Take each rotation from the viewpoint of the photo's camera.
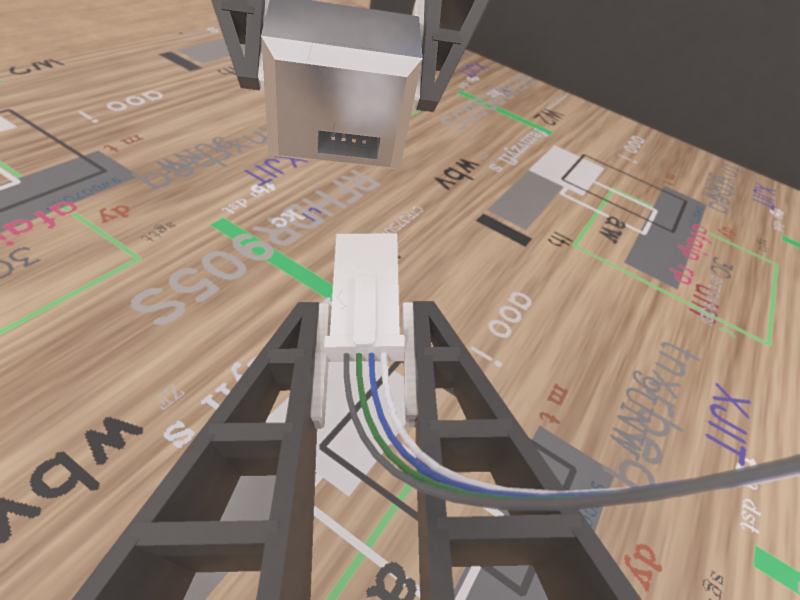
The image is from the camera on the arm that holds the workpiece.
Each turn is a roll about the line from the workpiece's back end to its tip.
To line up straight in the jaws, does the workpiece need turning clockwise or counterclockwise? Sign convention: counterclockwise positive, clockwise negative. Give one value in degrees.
0.0
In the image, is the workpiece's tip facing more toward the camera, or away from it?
Away
